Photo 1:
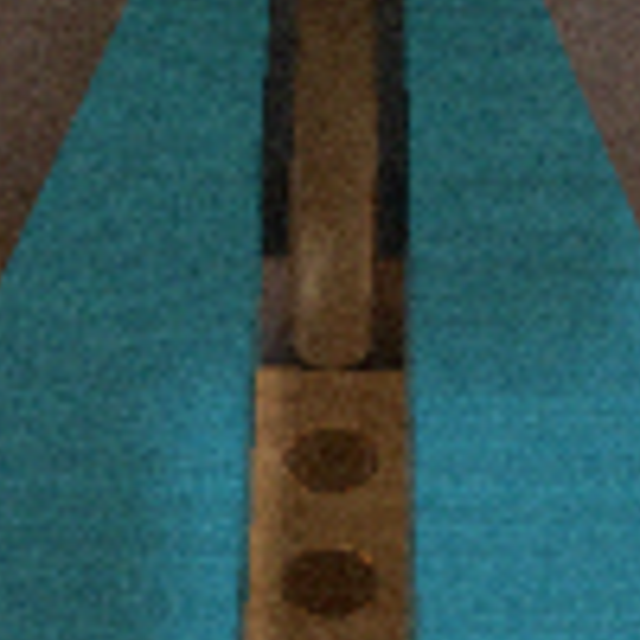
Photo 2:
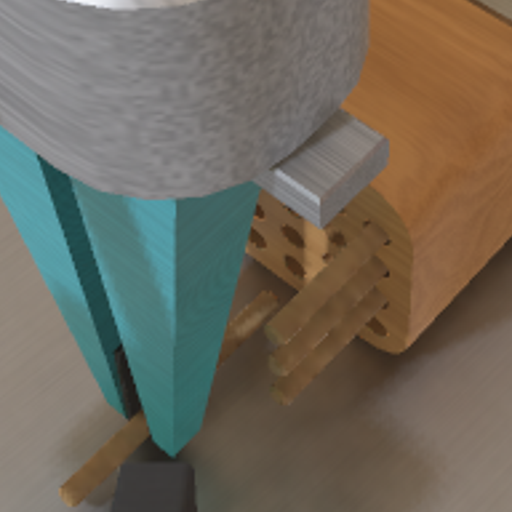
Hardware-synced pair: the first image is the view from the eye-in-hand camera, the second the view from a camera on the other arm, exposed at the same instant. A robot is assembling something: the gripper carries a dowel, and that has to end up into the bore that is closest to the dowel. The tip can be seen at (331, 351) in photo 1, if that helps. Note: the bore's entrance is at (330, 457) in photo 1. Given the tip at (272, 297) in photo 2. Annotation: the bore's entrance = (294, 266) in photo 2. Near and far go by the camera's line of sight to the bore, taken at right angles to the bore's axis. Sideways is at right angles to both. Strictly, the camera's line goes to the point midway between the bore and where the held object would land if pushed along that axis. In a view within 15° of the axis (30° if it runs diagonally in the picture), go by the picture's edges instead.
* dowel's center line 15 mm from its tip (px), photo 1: (334, 181)
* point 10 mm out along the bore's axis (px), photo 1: (332, 351)
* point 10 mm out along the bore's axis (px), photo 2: (261, 299)
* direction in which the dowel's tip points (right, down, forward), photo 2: [0.63, -0.56, 0.54]
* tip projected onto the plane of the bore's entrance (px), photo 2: (295, 275)
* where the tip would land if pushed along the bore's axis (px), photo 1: (330, 423)

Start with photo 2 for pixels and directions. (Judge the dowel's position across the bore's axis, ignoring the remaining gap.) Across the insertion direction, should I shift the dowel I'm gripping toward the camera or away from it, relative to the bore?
I should shift it toward the camera.

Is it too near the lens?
No

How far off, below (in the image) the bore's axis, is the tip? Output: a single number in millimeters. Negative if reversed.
1.4

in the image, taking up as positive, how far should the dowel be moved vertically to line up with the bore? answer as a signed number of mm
+1.4 mm
